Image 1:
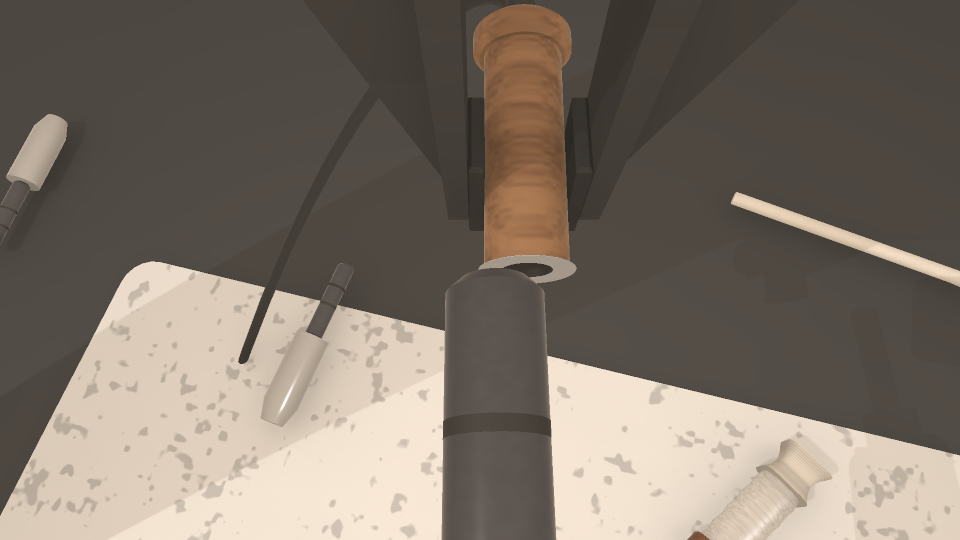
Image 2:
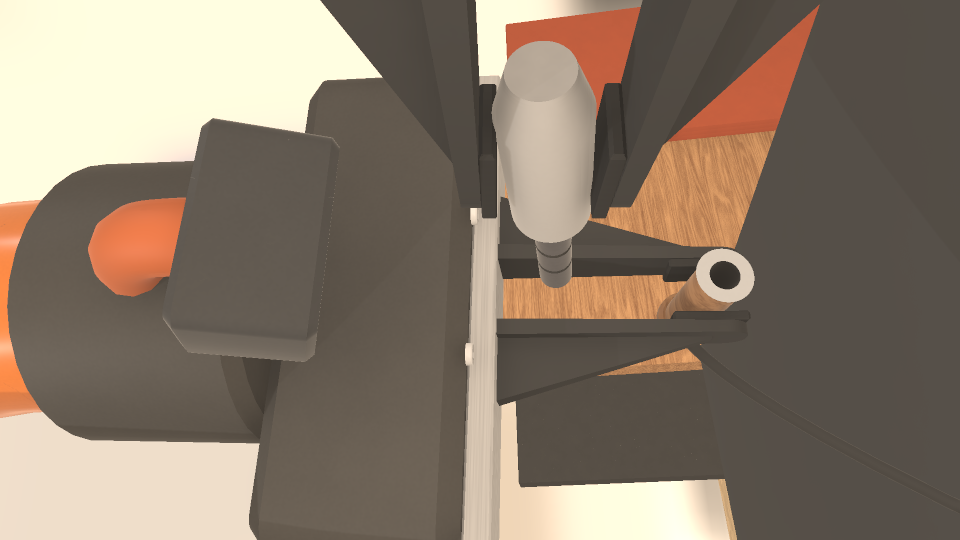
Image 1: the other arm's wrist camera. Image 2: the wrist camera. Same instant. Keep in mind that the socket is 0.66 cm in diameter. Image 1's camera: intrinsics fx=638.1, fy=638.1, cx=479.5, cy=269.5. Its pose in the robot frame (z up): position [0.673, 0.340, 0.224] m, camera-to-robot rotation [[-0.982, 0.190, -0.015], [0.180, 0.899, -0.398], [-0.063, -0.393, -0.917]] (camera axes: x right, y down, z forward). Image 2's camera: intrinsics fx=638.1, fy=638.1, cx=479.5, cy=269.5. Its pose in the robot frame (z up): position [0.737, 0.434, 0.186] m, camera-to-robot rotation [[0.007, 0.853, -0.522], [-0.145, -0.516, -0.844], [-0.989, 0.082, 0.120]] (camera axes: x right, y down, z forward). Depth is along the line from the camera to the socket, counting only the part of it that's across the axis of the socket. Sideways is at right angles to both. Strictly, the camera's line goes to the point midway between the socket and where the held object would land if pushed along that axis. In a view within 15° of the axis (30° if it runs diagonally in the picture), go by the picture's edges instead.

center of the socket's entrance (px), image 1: [527, 270]
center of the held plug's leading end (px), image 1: [494, 281]
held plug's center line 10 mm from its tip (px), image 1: [497, 439]
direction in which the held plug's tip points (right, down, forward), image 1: [-0.01, -0.92, 0.39]
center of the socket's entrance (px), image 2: [725, 275]
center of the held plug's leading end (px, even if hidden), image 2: [555, 274]
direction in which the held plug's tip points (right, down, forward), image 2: [0.14, 0.36, 0.92]
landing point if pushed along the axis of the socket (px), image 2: [551, 294]
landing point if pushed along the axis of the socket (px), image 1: [493, 115]

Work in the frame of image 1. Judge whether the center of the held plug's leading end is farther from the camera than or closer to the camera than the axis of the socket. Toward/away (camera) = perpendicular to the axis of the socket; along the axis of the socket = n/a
closer

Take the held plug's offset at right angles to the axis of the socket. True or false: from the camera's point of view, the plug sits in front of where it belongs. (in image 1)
True

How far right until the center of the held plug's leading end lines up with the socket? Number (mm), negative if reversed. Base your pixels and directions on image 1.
2.8

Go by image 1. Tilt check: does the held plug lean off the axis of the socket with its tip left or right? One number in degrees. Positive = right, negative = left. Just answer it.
-1

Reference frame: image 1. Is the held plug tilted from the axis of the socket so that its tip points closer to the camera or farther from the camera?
farther

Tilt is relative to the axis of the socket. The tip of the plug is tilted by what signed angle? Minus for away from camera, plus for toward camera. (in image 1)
-6°

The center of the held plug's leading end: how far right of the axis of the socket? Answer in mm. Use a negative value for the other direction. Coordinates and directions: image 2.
-29.3

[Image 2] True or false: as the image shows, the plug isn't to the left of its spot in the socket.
False
